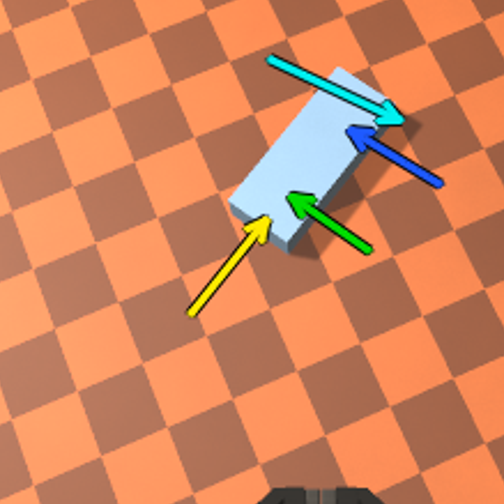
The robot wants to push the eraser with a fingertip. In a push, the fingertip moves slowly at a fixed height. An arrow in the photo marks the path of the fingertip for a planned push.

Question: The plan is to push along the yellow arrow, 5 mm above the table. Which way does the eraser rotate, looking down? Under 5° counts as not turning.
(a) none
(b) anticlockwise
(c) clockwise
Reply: a
